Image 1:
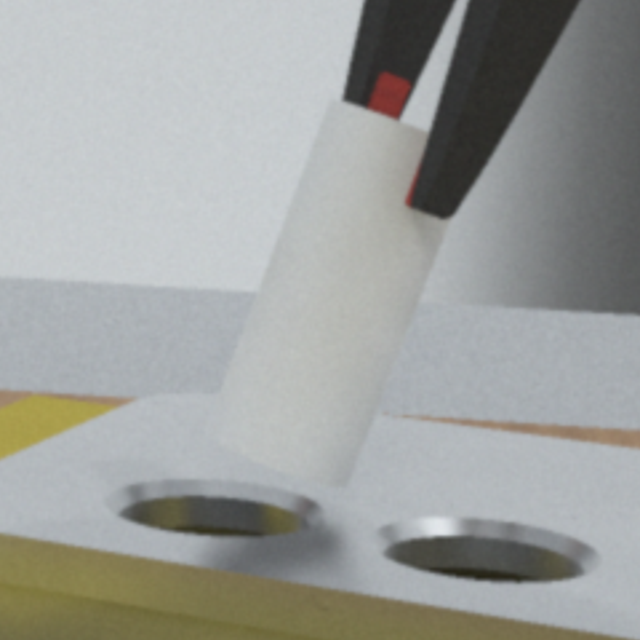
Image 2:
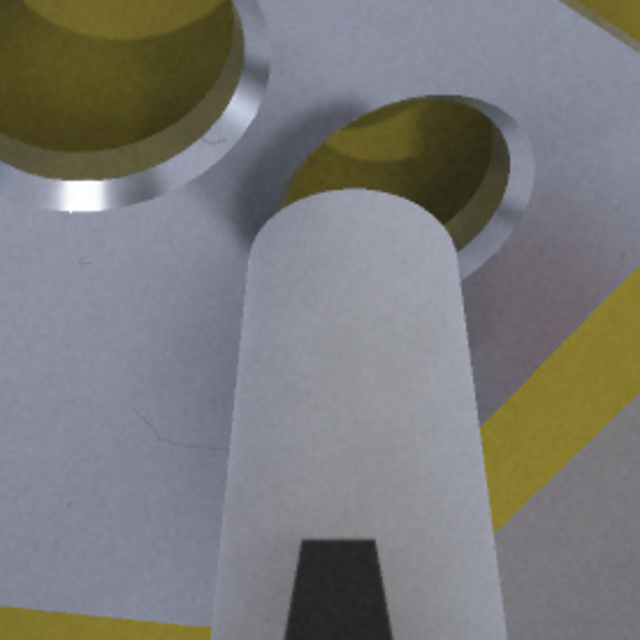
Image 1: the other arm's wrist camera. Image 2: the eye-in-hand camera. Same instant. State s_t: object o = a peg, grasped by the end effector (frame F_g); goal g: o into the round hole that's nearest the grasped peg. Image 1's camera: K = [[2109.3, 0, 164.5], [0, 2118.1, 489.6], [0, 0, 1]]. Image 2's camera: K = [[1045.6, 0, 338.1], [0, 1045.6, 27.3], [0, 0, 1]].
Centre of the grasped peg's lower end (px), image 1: (276, 458)
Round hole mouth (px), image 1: (215, 506)
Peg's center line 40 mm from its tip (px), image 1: (381, 183)
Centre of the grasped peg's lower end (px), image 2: (352, 268)
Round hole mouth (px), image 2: (406, 209)
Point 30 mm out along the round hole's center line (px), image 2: (531, 442)
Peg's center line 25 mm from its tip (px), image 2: (356, 494)
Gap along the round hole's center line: 6.7 mm
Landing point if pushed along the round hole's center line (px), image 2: (332, 223)
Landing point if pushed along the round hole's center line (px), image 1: (273, 505)
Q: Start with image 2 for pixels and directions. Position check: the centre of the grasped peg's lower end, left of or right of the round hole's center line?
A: Left
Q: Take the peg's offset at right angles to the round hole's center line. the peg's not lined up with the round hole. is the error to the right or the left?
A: to the left
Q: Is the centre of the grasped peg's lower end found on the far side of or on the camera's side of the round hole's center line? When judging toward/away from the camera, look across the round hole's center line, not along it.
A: Camera's side
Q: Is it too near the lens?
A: Yes
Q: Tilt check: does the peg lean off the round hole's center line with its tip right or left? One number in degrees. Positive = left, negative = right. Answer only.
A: -16
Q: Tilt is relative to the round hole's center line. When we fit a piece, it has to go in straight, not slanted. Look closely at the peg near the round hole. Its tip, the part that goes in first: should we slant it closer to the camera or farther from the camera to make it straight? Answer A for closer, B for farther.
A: A
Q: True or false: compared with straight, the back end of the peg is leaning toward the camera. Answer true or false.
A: true
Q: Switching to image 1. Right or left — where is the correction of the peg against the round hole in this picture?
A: Left
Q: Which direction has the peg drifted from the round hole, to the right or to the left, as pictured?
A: It has drifted to the right.
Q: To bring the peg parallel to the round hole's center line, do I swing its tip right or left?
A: Right
